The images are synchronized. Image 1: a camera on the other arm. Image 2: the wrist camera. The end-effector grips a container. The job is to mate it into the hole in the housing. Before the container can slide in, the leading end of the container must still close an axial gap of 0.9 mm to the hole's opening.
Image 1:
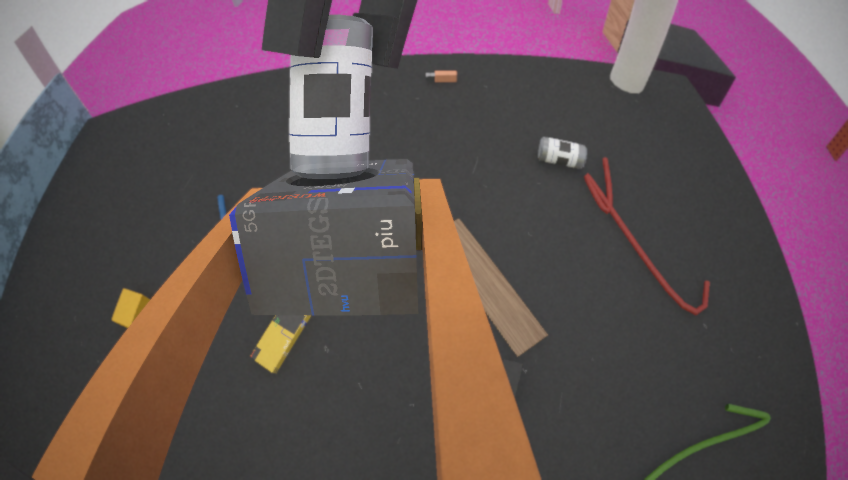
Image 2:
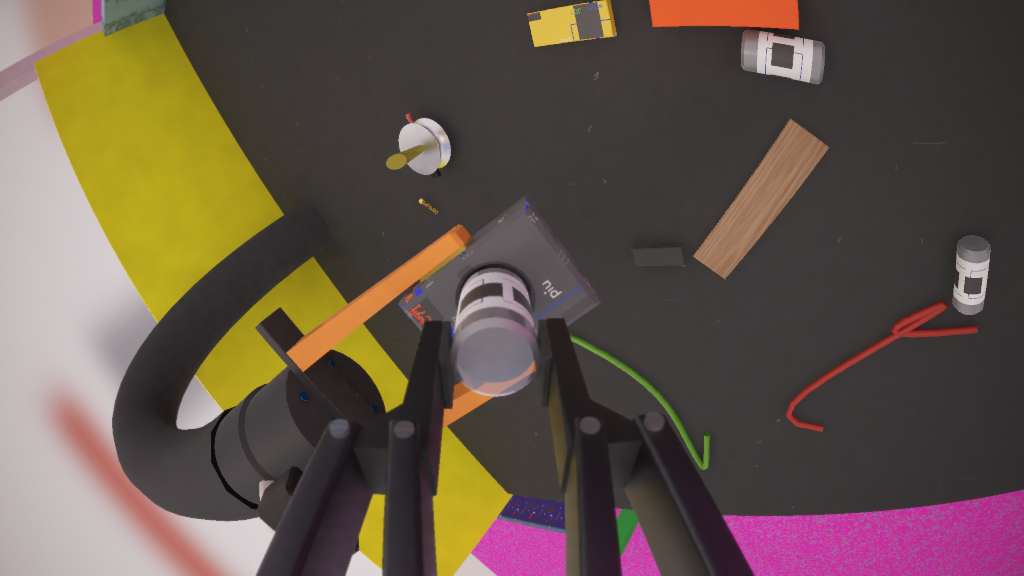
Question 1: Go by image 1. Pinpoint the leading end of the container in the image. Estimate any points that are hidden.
(329, 172)
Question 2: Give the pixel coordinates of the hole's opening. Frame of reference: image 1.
(332, 175)
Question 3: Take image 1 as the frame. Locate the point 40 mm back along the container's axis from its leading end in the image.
(331, 50)
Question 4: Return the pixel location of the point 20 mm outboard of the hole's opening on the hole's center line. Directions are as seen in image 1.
(328, 114)
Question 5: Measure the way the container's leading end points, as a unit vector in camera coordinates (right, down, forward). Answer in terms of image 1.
[-0.05, 0.94, 0.35]
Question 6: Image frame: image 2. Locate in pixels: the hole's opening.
(495, 300)
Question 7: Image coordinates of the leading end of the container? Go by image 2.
(494, 298)
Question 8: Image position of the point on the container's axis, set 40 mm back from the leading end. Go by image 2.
(495, 346)
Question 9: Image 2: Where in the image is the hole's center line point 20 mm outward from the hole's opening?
(492, 319)
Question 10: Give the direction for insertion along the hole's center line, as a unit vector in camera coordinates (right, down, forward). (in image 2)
[0.01, -0.29, 0.96]
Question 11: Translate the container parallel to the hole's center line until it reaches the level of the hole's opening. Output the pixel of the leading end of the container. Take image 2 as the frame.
(494, 297)
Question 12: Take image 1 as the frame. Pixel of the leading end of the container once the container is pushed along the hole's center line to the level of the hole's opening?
(329, 175)
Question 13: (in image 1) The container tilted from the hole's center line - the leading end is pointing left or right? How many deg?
left, 4 degrees
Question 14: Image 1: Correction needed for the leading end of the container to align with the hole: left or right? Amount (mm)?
right, 0.9 mm
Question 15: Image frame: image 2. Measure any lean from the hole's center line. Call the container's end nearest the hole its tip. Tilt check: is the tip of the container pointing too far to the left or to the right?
left
